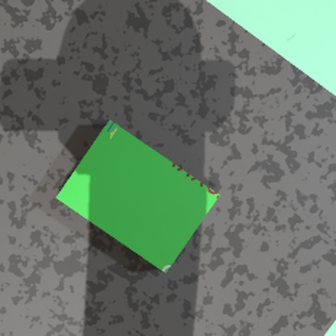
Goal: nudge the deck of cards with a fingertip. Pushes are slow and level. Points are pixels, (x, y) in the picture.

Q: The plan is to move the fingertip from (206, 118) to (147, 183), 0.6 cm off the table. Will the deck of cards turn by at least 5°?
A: No.
